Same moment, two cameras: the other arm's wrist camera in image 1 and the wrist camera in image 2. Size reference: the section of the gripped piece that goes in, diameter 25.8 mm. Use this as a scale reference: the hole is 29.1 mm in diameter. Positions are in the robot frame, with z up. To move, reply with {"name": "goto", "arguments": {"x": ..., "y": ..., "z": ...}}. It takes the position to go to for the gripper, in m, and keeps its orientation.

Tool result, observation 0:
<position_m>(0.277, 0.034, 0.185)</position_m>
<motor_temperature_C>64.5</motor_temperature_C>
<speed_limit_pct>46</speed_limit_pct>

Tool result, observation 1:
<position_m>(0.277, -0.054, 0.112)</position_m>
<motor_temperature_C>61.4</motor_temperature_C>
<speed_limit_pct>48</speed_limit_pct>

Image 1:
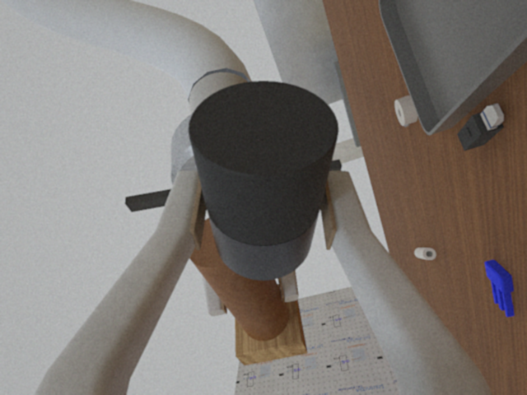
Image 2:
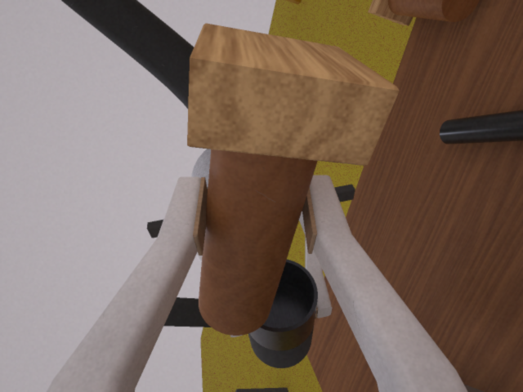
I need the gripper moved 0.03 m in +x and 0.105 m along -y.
{"name": "goto", "arguments": {"x": 0.307, "y": -0.159, "z": 0.112}}
